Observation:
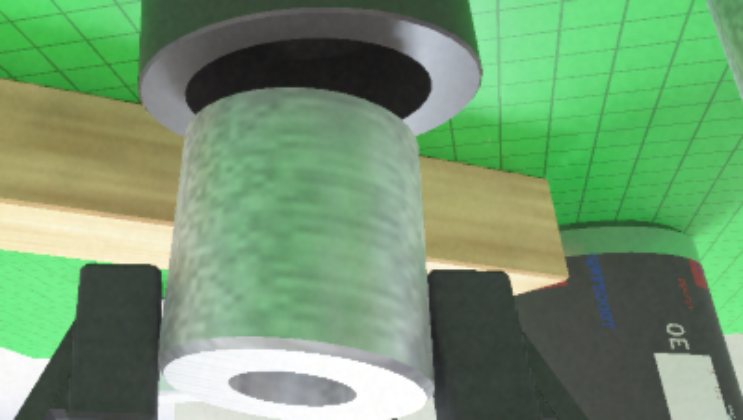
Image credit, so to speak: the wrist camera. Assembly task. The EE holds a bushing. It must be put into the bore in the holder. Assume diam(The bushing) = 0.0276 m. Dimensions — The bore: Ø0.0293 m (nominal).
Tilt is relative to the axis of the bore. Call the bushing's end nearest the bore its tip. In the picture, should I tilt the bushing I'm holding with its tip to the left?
Yes

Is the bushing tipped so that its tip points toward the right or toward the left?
Its tip points toward the right.

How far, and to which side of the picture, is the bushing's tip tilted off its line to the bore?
4.7° to the right

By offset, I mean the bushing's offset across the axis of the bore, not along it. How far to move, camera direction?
2.7 mm toward the camera.

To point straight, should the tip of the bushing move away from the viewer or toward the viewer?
toward

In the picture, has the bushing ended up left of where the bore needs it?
Yes

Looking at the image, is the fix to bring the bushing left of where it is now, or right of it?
The fix is to bring it right.

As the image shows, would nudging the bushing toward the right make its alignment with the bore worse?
No
